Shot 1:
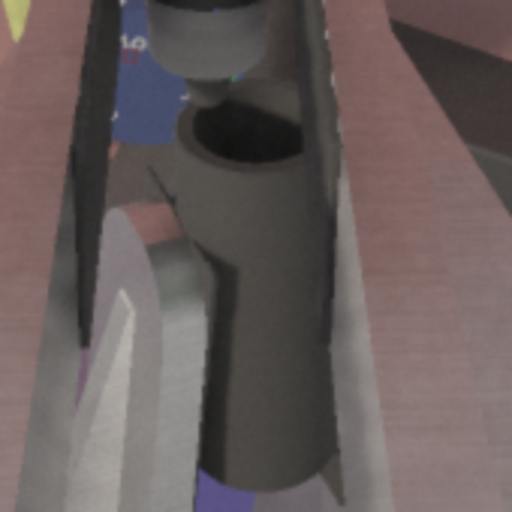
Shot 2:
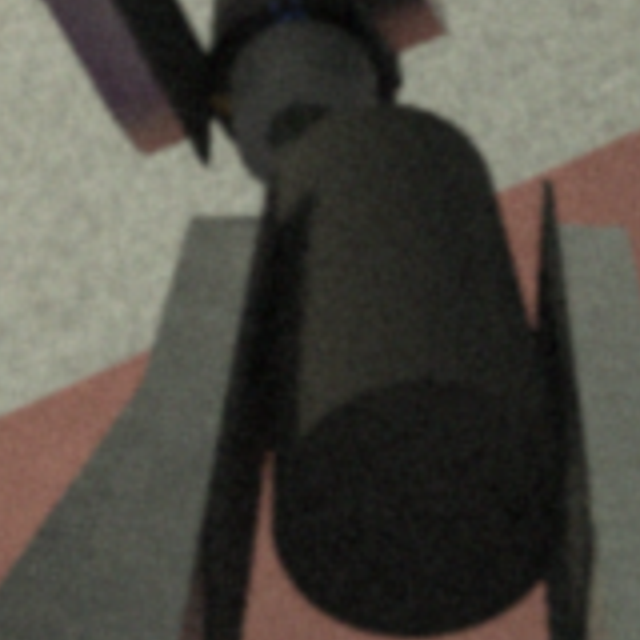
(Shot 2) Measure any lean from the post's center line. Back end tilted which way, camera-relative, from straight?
Toward the camera.
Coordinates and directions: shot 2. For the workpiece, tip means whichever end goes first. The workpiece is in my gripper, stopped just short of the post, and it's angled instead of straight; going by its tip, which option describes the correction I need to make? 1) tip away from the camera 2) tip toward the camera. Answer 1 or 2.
2
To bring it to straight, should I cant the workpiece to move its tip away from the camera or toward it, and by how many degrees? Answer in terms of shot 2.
Tip toward the camera, 3.5°
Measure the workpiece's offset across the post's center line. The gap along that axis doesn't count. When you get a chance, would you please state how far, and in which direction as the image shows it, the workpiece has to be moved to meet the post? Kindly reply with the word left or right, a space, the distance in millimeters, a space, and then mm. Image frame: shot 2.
left 5 mm
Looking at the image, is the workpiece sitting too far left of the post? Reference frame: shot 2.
No
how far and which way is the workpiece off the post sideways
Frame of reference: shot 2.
5 mm right
